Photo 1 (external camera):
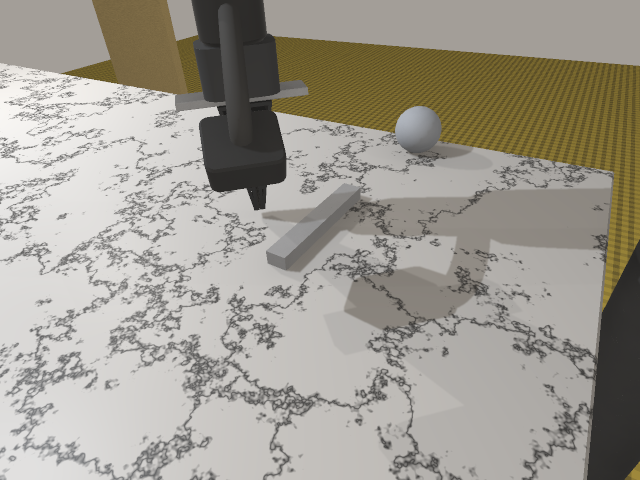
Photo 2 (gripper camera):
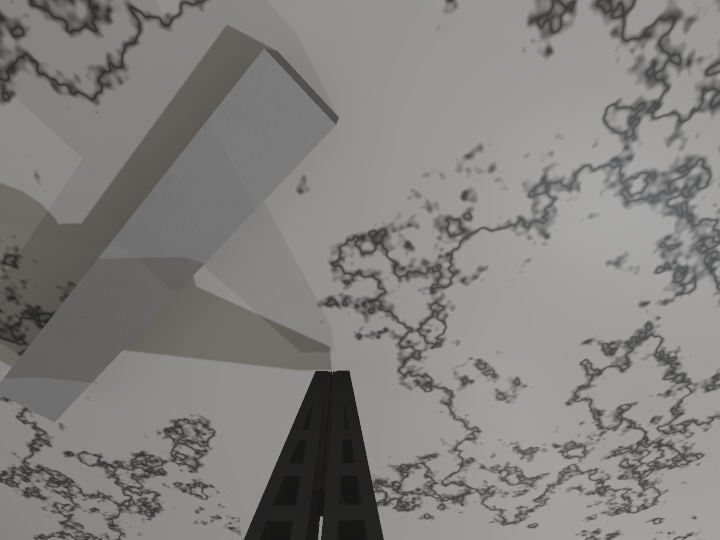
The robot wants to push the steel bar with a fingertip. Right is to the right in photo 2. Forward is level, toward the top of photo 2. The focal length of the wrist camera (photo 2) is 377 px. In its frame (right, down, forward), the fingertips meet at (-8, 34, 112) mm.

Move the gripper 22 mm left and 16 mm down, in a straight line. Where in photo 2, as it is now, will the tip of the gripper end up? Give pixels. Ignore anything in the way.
(270, 347)

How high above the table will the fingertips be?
-7 mm

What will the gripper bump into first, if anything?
The table

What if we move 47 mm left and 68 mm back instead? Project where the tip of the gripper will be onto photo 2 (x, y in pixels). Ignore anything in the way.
(215, 514)

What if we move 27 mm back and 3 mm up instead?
(336, 451)
